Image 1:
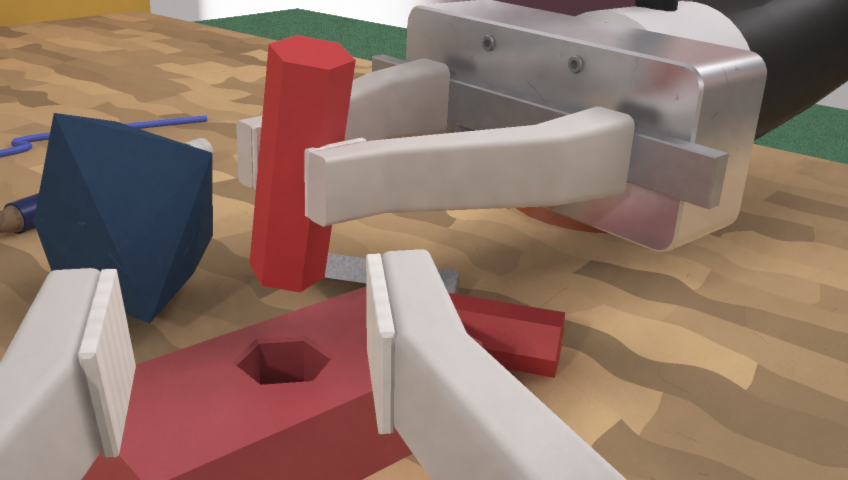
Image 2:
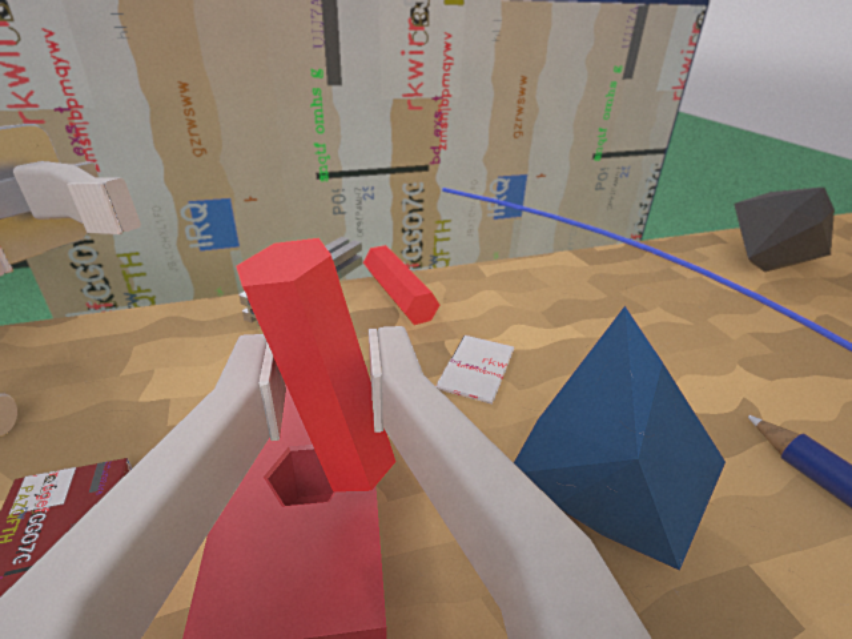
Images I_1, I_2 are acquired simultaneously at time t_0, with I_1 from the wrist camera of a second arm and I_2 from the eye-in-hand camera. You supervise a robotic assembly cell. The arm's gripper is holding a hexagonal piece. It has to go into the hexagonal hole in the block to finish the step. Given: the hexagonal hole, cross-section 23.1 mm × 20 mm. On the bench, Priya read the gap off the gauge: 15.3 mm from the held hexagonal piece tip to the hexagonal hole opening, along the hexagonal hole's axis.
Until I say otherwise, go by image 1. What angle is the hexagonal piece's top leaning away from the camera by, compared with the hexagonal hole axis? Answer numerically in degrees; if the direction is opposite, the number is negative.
-10
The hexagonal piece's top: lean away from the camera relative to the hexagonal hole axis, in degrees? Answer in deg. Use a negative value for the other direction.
-10
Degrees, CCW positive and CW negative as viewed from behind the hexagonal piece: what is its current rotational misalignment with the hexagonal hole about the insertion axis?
-14°
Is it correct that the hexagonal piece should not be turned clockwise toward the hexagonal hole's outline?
Yes
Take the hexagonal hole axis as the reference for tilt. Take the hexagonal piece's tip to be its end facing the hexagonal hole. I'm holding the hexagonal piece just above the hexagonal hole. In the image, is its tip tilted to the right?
No
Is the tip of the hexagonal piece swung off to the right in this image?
No.
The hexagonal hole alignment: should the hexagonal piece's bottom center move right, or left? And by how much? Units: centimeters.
Left, 0.11 cm
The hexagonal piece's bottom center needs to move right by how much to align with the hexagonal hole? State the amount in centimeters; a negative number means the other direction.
-0.11
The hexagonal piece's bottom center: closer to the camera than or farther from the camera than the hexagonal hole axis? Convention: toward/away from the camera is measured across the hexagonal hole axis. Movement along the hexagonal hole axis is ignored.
Farther
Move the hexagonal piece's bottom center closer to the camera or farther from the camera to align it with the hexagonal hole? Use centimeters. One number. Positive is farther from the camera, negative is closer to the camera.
-1.91
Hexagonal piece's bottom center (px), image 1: (287, 270)
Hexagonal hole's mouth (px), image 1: (283, 358)
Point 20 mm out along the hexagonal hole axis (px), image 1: (282, 287)
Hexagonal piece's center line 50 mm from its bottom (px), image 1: (307, 95)
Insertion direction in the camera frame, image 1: [-0.05, 0.92, 0.39]
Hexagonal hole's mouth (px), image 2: (307, 472)
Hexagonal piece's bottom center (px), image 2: (359, 463)
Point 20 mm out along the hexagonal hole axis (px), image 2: (300, 423)
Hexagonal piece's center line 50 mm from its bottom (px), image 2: (299, 305)
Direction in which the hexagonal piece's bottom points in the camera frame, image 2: [0.17, 0.81, 0.56]
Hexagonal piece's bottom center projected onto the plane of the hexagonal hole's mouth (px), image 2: (361, 500)
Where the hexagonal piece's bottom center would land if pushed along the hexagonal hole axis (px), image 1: (287, 321)
